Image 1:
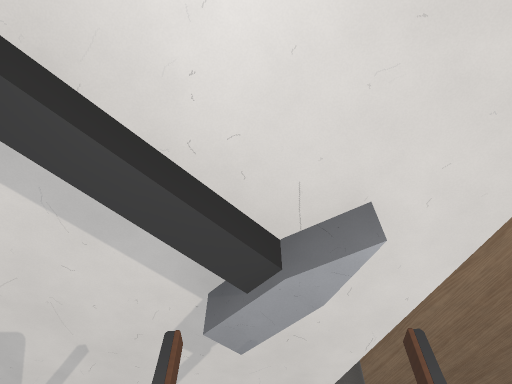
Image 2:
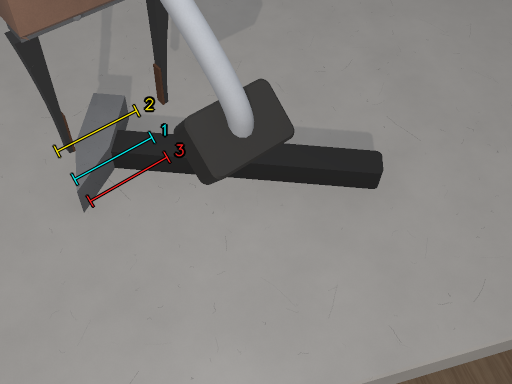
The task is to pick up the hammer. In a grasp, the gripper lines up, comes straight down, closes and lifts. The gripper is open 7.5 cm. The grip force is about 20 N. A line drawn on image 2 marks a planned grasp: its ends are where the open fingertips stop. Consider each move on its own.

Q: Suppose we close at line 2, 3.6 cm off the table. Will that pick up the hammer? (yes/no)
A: no

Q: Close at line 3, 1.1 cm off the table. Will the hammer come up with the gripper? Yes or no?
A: No
